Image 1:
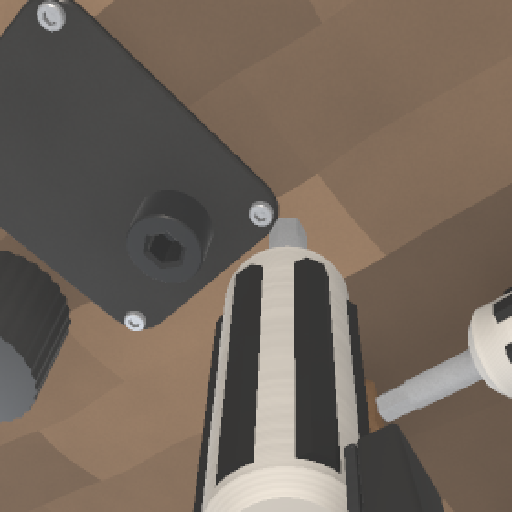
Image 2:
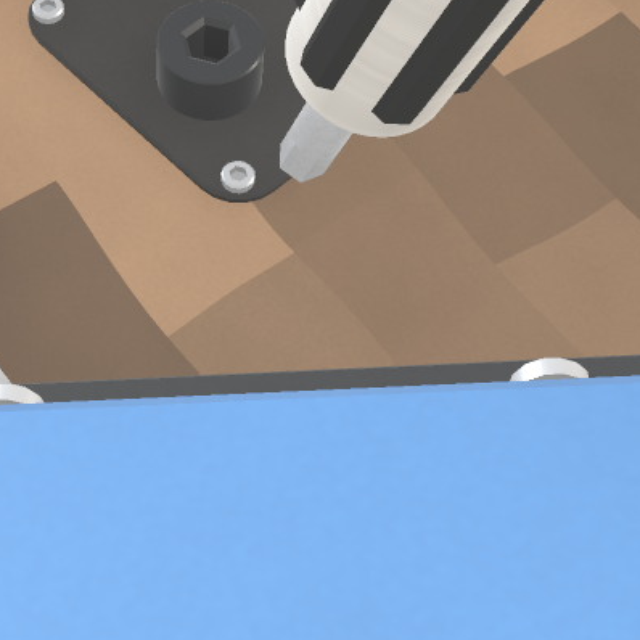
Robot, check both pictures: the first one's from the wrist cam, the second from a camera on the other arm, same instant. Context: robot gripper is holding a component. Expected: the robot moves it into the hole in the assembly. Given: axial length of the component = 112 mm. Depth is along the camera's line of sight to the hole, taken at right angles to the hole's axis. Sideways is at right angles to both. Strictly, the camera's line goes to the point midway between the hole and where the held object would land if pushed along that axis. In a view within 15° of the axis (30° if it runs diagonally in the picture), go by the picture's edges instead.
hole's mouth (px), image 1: x=164, y=250
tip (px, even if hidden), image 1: x=287, y=232
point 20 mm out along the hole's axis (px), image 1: x=142, y=301
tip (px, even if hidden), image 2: x=301, y=160
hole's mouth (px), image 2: x=210, y=40
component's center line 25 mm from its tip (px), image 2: x=346, y=92
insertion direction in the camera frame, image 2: [-0.02, 0.56, 0.83]
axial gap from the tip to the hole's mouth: 10.7 mm
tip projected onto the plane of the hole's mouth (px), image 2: x=296, y=196
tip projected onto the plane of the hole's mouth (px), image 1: x=296, y=205
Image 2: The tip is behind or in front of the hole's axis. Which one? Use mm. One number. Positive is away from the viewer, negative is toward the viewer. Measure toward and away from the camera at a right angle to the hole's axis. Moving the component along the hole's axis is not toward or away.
-32.3
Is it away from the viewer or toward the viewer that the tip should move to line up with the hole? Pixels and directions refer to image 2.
away
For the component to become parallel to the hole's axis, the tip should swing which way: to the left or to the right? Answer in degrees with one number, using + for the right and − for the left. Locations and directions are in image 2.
+11.9
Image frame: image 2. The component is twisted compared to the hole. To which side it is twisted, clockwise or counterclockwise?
Clockwise
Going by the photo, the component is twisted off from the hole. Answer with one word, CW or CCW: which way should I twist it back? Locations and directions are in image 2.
CCW
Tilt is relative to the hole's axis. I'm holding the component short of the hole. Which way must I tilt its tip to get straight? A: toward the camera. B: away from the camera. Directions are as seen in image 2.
A
